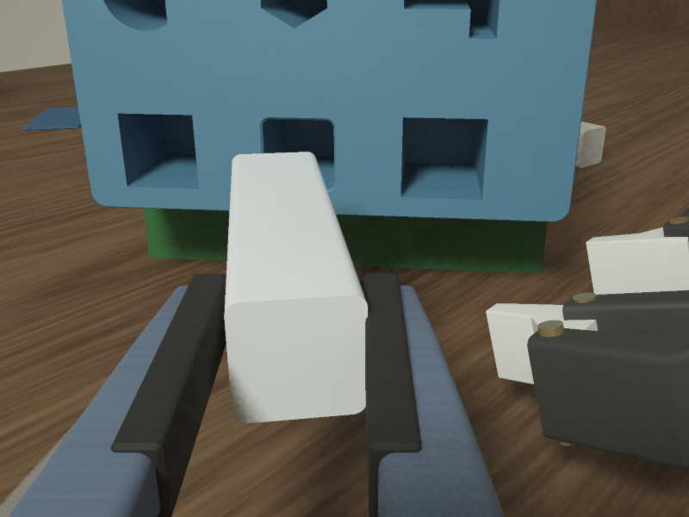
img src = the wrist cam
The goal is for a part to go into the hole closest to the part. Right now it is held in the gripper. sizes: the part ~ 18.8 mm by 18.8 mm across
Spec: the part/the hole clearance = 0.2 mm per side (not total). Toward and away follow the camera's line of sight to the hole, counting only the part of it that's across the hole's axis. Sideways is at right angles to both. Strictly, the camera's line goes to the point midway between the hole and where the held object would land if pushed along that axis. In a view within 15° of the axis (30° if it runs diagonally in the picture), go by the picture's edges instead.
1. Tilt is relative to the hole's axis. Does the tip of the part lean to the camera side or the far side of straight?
It leans to the far side, by 7.7°.
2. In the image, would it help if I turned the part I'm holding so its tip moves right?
Yes
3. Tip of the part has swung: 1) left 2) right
1
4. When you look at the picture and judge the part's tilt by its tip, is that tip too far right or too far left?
The tip is too far left.
